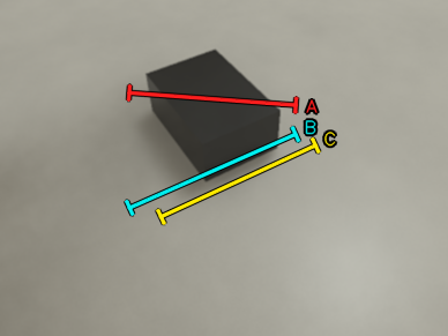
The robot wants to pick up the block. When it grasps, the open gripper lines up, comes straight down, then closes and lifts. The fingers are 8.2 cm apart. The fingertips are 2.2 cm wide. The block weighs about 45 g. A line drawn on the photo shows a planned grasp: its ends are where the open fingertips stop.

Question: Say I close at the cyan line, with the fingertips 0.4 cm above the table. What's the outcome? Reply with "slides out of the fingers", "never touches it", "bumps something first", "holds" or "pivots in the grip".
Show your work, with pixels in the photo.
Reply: Open fingertips: (129, 207) and (295, 134)
Way in: clear.
The fingers overlap it by 1.9 cm from their tips.
Width at the pads: 3.9 cm
Once gripped, the pads press on it about 5° from head-on.
Weight: about 45 g
Center of mass: (210, 110), 2.5 cm horizontally from the middle of where it's gripped
The pads can hold that.
Answer: holds
